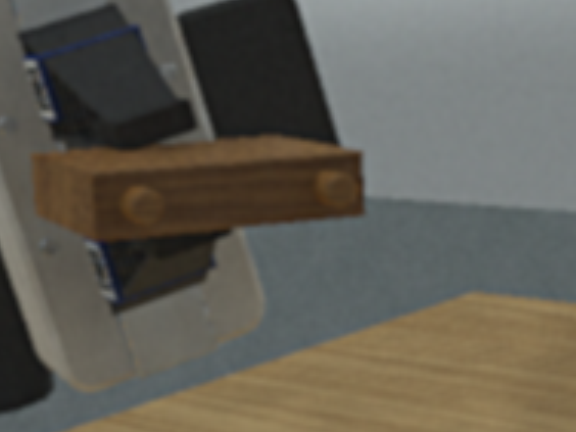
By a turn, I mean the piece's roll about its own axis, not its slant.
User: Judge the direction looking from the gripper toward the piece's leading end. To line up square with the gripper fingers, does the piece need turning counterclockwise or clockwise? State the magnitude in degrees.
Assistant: 15 degrees clockwise
